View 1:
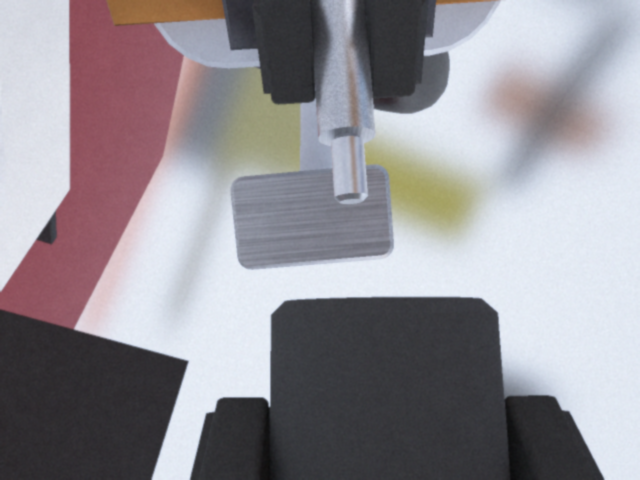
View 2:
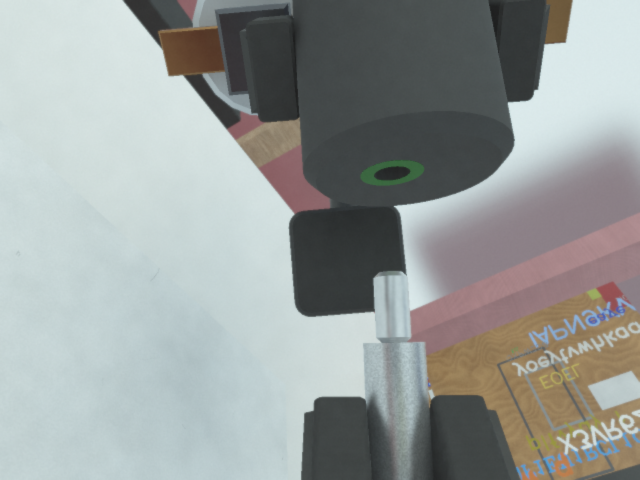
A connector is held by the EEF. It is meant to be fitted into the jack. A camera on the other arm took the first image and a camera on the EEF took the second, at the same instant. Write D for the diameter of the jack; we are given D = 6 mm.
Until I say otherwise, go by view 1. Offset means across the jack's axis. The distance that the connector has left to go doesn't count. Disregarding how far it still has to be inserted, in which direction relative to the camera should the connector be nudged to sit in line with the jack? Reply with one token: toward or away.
away
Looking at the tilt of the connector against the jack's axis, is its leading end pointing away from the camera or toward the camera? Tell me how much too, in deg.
2° away
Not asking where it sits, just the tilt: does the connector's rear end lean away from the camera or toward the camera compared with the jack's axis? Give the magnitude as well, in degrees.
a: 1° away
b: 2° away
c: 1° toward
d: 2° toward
d
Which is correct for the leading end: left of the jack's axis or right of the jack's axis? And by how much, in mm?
1.6 mm left
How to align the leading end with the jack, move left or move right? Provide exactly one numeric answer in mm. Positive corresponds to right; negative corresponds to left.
+1.6
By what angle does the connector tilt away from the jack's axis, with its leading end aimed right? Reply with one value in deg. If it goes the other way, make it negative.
+3
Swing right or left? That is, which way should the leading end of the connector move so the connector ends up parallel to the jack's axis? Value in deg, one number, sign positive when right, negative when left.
-3
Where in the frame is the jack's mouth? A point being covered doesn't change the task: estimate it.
[363, 300]
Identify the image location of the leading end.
[351, 201]
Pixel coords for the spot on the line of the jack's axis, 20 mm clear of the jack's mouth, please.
[360, 182]
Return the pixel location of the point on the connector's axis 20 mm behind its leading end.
[343, 86]
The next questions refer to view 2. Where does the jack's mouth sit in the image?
[392, 173]
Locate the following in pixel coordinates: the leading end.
[390, 272]
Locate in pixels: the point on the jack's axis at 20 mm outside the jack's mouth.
[405, 294]
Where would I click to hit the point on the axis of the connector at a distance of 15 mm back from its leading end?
[395, 369]
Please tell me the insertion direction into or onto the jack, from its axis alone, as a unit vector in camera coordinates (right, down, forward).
[-0.07, -0.97, 0.25]
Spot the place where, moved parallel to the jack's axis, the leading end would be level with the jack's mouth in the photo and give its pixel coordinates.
[380, 179]
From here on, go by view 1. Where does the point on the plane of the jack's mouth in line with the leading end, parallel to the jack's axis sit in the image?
[353, 300]
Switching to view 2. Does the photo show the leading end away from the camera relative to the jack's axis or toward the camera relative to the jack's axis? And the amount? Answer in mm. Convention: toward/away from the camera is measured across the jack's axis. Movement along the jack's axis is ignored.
2.2 mm away
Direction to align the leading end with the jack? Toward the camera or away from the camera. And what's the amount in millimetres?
2.2 mm toward
